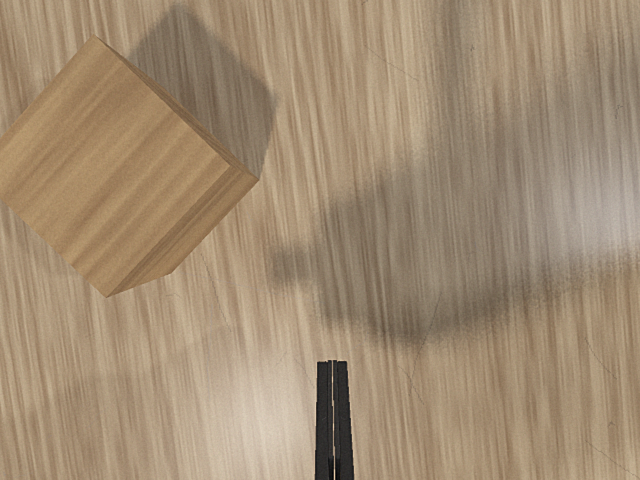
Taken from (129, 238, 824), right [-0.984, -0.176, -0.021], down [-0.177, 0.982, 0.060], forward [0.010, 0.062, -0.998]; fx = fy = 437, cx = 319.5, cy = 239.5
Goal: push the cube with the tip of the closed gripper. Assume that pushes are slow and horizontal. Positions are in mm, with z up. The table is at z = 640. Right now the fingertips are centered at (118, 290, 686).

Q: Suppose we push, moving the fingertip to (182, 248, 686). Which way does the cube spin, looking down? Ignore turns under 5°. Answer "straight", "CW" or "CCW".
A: straight
